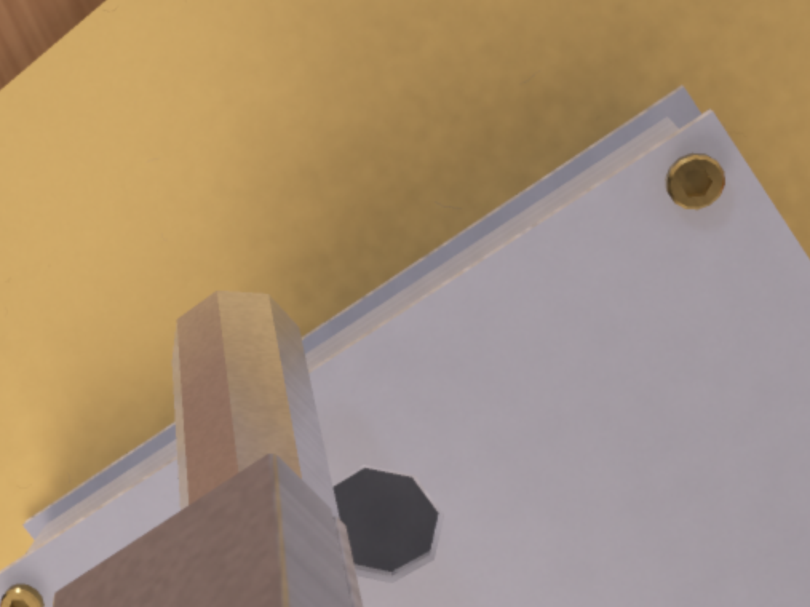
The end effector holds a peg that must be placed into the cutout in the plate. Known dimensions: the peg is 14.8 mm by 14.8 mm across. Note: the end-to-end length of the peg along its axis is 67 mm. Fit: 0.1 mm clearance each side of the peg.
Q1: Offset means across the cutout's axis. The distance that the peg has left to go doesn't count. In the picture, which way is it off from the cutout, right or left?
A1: left
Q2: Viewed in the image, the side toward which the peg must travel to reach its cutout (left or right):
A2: Right
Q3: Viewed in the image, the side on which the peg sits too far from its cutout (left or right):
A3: Left
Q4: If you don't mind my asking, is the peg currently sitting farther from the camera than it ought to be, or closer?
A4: closer
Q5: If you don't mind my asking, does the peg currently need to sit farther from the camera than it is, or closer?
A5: farther
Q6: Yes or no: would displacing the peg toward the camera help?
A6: No
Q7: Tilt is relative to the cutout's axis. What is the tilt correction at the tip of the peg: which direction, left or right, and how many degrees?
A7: Right, 17°
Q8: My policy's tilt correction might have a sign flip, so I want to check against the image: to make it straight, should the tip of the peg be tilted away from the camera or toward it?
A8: The tip should be tilted away from the camera.
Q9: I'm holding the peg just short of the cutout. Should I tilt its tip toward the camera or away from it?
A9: Away from the camera.
